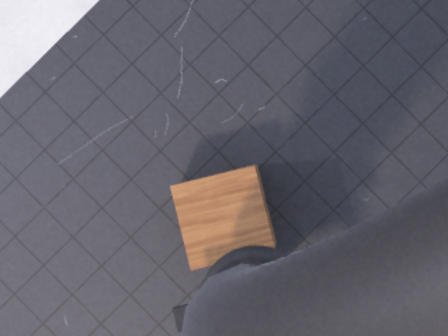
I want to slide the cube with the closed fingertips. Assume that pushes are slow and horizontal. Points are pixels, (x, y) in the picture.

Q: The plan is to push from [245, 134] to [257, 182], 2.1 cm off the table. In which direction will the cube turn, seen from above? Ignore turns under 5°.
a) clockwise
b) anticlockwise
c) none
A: a
